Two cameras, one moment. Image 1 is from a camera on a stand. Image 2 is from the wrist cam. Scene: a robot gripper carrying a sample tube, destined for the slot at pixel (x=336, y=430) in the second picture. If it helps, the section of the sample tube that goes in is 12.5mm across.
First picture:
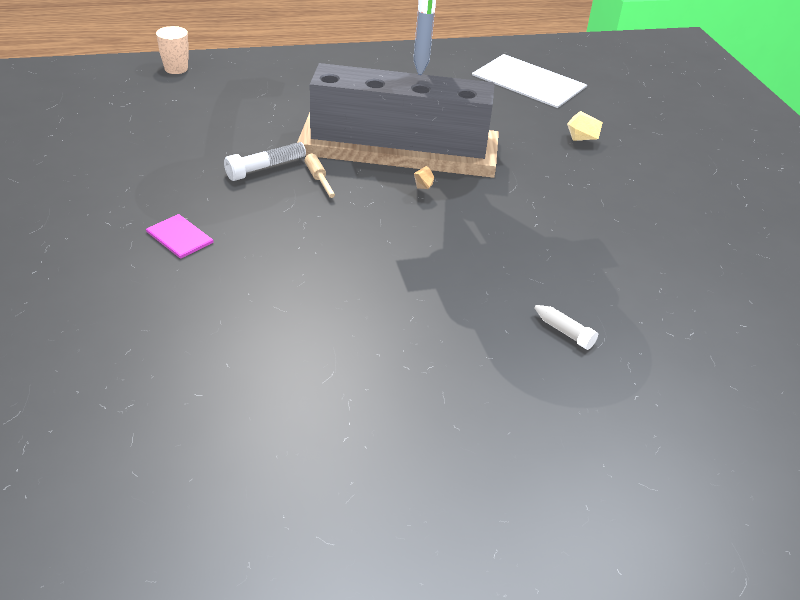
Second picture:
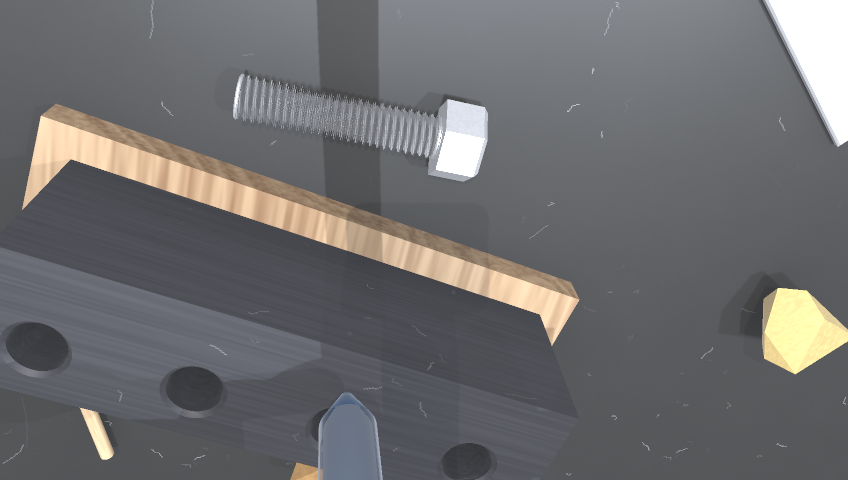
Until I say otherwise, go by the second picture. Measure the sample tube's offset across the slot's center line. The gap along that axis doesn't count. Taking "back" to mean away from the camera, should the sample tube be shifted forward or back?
back

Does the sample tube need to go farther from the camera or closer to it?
Farther from the camera, by 14 mm.

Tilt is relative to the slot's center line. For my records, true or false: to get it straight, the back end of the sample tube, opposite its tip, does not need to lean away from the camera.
False
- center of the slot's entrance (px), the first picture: (420, 88)
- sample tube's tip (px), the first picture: (420, 74)
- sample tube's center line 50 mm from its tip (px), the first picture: (426, 8)
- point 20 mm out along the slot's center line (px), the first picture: (422, 63)
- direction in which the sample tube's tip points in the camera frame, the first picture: [-0.08, 0.81, 0.58]
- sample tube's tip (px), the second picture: (346, 398)
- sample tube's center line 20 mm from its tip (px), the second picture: (349, 454)
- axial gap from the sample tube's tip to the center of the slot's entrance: 4 mm
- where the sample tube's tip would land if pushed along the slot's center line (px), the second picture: (346, 385)
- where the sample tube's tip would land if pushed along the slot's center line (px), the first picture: (419, 79)

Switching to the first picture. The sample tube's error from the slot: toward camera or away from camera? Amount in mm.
Away from camera, 14 mm.

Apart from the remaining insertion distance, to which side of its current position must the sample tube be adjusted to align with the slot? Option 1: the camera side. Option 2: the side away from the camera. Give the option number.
1
